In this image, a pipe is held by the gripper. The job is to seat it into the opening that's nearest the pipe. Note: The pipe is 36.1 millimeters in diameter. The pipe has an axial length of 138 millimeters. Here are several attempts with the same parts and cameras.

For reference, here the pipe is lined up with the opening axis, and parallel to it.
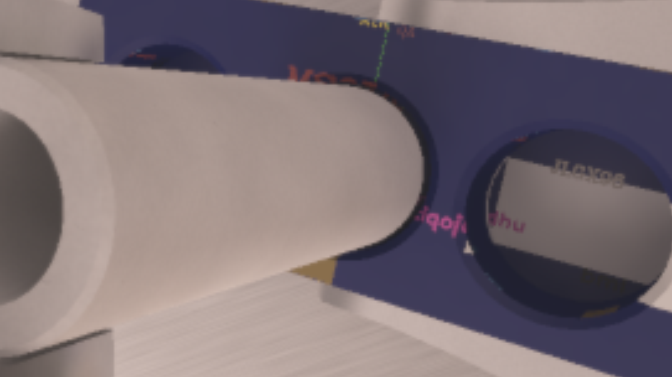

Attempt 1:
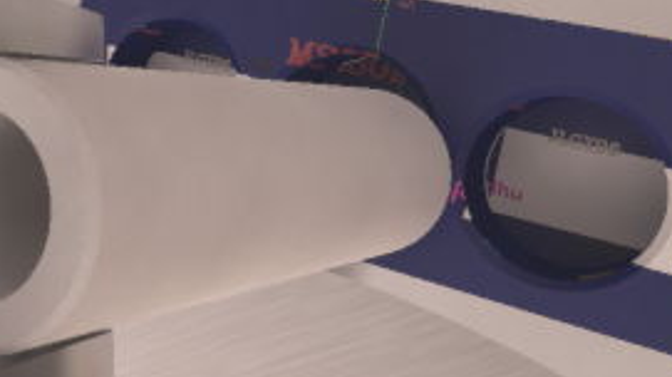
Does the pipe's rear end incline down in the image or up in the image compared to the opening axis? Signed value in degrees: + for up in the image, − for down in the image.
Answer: 0.6
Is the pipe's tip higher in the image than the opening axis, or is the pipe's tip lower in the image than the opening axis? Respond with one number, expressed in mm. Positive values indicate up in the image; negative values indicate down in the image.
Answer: -8
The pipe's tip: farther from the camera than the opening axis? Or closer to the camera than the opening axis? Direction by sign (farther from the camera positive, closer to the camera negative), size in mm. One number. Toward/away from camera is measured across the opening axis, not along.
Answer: -6
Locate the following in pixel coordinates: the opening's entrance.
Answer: [341, 135]

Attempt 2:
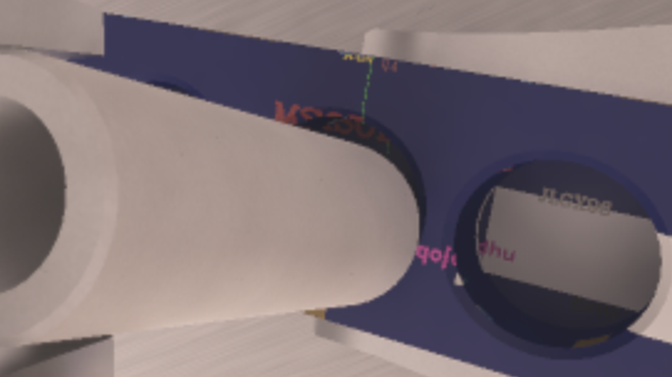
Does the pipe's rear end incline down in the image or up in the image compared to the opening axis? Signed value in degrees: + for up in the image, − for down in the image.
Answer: 5.4
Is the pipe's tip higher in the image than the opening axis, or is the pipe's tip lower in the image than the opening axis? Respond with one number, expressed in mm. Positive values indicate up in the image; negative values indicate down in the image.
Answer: -5
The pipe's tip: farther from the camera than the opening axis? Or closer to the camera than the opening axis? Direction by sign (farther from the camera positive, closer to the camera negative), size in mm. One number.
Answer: -1
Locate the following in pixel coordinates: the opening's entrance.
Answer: [329, 200]

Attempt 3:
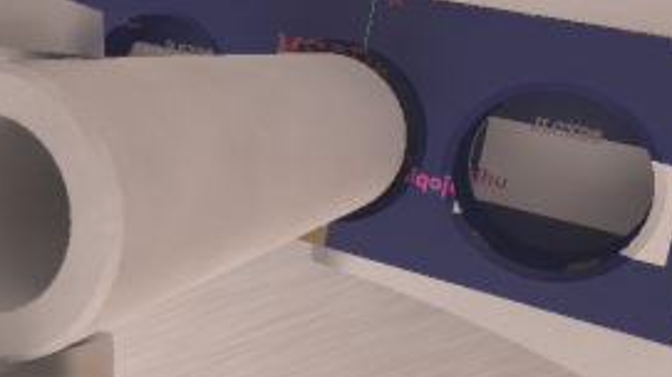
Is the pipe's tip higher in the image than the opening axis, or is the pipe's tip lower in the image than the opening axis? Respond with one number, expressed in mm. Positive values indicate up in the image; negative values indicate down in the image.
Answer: 0
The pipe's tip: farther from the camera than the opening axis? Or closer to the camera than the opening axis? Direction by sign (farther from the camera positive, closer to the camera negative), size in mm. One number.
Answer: 0
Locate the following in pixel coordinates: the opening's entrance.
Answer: [330, 131]

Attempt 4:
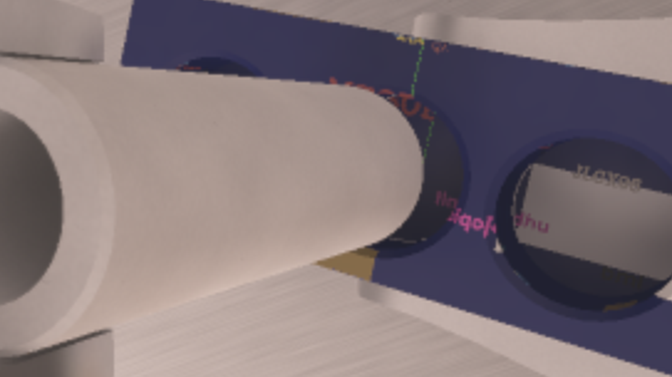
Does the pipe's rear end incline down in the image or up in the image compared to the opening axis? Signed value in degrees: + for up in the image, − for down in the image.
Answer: 0.0
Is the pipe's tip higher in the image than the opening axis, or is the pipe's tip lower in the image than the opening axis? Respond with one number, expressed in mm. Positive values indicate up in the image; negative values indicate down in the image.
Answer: 2
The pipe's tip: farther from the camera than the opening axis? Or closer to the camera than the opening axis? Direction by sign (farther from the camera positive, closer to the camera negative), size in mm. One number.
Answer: 1
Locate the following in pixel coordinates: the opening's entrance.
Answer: [378, 171]

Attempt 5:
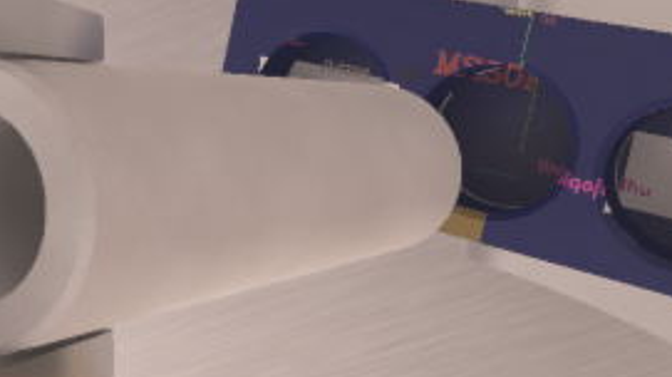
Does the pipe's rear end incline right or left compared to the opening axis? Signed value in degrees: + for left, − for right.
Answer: 2.9
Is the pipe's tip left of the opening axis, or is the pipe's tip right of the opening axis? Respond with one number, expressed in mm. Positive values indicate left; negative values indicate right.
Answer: 11
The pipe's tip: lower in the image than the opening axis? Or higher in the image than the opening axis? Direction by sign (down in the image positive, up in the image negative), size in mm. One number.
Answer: 6
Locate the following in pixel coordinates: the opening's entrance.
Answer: [487, 138]

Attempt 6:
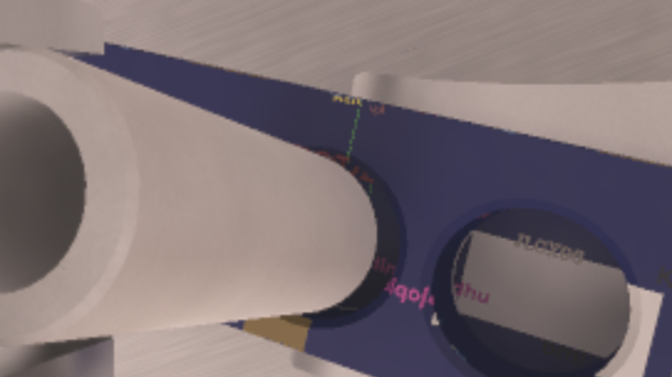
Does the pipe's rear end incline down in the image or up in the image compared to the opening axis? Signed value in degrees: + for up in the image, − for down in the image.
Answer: 4.0
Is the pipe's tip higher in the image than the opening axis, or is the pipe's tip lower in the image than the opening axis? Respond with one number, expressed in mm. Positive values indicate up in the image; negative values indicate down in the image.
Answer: 2
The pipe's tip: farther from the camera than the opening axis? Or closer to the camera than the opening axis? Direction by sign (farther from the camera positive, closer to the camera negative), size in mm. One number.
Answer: 2
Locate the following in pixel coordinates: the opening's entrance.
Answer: [313, 236]

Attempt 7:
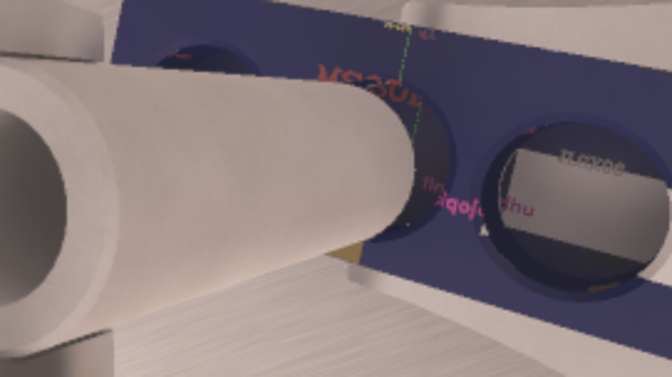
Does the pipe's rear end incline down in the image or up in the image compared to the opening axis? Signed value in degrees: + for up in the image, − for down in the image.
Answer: -0.2
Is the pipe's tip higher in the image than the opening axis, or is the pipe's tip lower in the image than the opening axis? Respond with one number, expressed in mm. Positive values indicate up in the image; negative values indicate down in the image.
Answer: -1
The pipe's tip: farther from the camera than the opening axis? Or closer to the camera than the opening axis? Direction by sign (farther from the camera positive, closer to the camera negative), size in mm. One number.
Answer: 0
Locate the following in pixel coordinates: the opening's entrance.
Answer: [366, 156]
